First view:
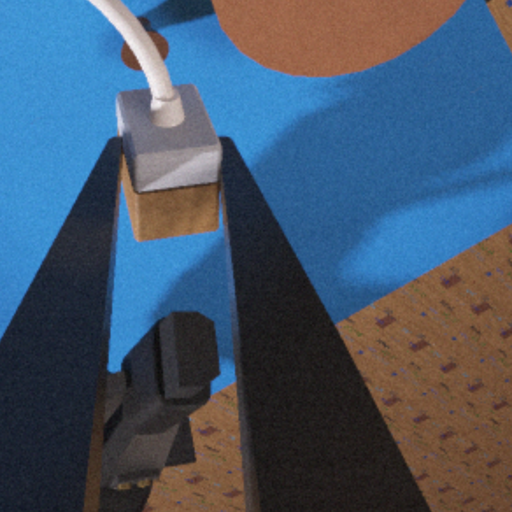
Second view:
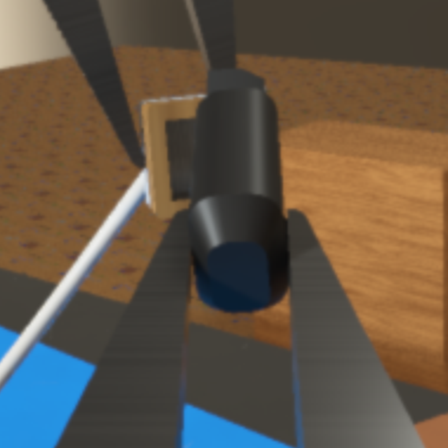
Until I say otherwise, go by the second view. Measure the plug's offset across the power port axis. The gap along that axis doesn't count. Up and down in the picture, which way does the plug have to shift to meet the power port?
Down
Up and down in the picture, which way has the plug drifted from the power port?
Up
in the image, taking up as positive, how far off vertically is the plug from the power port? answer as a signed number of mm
+13.8 mm
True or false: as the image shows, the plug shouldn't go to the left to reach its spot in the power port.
False
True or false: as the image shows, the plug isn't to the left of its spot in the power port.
True
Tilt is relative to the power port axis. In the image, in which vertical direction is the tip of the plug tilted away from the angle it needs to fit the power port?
Up
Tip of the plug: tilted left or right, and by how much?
Right by 10°
